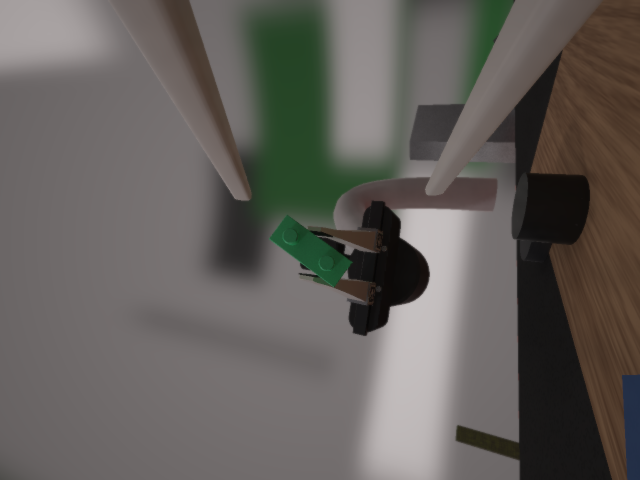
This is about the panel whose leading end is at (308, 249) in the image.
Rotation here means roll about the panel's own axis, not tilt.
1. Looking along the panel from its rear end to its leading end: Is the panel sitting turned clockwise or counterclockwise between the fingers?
Counterclockwise
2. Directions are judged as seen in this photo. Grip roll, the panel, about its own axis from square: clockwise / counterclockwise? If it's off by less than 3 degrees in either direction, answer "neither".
Clockwise
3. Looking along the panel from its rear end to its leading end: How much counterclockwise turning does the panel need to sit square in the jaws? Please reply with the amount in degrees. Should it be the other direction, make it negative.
-27.6
